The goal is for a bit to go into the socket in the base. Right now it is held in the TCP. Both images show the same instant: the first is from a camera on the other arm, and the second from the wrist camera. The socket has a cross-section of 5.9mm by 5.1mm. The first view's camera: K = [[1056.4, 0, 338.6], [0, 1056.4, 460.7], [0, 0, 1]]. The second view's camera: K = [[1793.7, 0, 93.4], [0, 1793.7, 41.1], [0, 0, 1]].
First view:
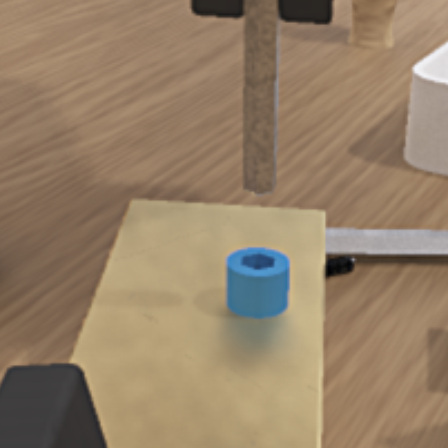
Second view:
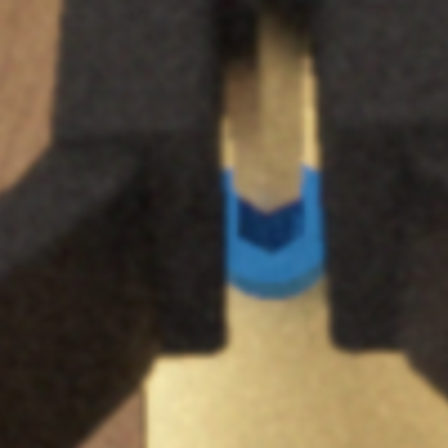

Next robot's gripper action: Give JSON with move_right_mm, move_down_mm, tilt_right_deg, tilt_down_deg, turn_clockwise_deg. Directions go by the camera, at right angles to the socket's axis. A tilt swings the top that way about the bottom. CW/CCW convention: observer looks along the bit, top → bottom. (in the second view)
{"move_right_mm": 0.0, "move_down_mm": 0.0, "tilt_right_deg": 0, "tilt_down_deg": 0, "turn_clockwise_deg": -7}
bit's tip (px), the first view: (259, 189)
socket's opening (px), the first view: (258, 261)
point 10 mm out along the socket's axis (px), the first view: (259, 200)
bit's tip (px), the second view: (269, 176)
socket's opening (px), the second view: (270, 217)
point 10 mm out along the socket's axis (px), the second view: (269, 183)
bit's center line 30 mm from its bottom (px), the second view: (265, 36)
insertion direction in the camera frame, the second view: [0.10, 0.33, 0.94]
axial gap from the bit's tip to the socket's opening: 12 mm
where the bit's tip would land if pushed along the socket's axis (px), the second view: (270, 217)
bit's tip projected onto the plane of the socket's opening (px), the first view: (258, 261)
